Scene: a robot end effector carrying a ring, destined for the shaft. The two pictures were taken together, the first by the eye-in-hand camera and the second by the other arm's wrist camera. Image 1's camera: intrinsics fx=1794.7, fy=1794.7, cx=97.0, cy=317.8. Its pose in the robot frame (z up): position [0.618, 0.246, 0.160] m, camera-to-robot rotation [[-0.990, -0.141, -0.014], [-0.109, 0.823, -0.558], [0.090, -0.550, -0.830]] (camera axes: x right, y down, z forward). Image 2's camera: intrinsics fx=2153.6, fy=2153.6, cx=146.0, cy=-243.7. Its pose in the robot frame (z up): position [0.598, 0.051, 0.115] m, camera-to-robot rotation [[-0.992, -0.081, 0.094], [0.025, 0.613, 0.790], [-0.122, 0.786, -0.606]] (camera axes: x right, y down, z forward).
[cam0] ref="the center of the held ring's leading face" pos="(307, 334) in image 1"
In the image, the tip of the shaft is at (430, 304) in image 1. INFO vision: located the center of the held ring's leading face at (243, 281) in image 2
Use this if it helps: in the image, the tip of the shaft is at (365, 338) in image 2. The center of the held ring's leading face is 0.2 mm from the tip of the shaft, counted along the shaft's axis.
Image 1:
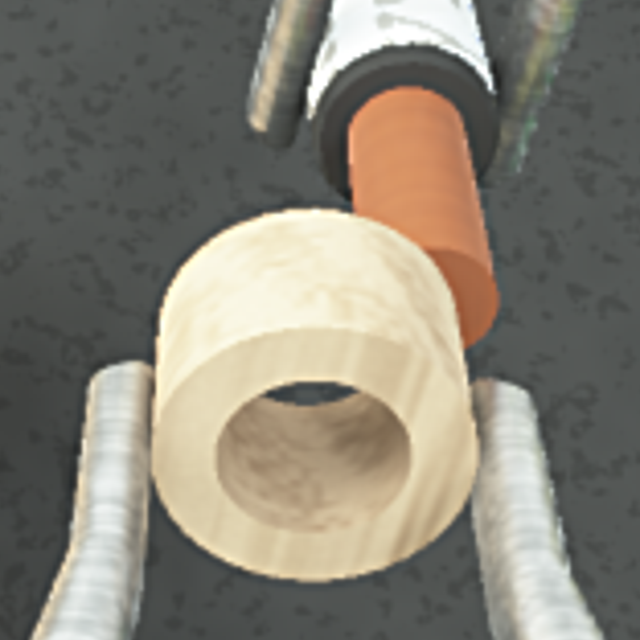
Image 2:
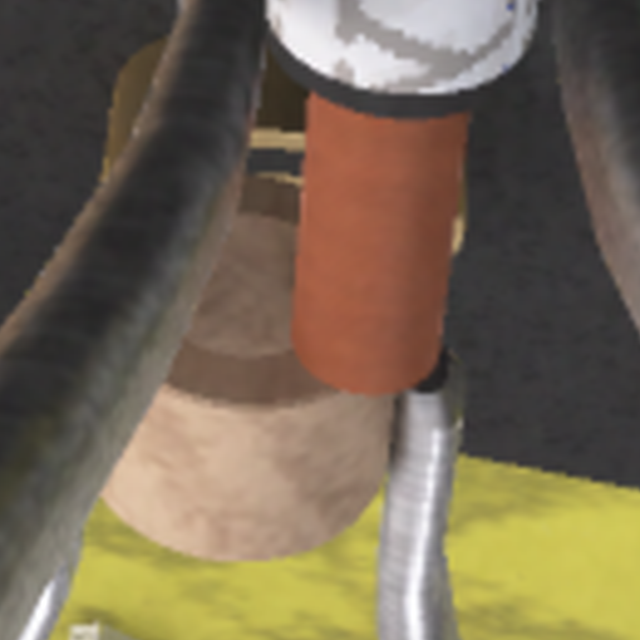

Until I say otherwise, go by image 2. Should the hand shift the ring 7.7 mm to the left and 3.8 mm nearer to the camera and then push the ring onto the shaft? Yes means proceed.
No. That move goes the wrong way. Shift the ring 7.7 mm to the right and 3.8 mm nearer to the camera. Then push it straight on.
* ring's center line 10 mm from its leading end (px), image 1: (311, 424)
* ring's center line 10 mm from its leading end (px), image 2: (236, 395)
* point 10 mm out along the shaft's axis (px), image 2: (353, 452)
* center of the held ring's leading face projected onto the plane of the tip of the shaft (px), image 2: (243, 280)
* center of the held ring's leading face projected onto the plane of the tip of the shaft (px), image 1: (307, 333)
